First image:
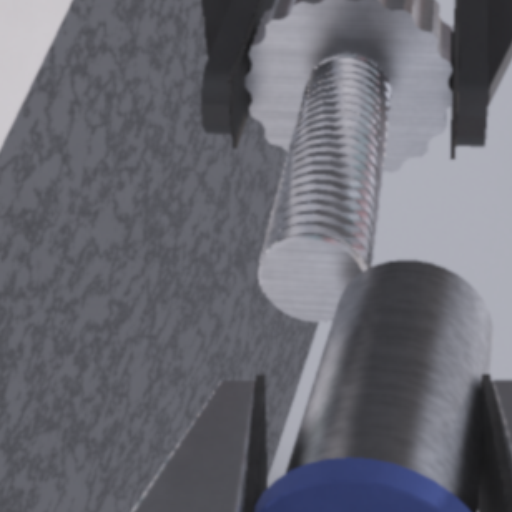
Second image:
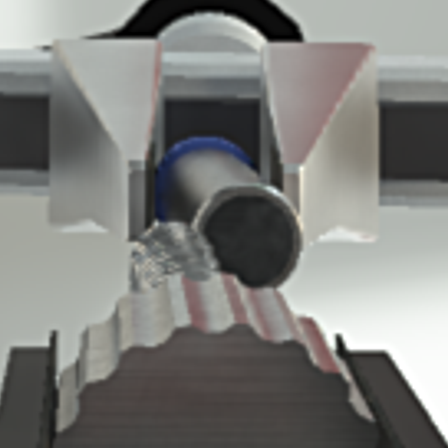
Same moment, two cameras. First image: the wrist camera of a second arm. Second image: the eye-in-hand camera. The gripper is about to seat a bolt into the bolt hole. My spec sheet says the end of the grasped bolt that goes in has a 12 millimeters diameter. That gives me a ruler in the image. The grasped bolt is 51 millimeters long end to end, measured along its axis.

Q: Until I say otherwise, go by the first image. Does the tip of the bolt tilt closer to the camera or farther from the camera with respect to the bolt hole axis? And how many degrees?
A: Farther, 4°
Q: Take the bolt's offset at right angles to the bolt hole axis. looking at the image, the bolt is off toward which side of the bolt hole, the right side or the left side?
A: the left side
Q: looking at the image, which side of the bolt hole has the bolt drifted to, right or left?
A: left
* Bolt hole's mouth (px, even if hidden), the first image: x=413, y=324
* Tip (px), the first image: x=312, y=281
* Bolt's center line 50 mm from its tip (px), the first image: x=355, y=57
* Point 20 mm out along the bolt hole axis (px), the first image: x=434, y=222
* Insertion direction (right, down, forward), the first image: [-0.18, 0.39, -0.90]
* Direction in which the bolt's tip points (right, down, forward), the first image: [-0.10, 0.48, -0.87]
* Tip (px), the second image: x=172, y=264
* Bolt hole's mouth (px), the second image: x=247, y=241
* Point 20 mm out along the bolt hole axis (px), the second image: x=286, y=285
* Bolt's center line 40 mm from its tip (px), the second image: x=203, y=421
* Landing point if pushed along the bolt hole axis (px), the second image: x=169, y=259
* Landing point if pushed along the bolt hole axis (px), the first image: x=308, y=294
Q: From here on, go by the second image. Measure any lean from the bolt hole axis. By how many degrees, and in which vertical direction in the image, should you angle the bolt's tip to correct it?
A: 5° down
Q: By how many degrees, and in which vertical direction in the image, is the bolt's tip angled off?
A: 5° up
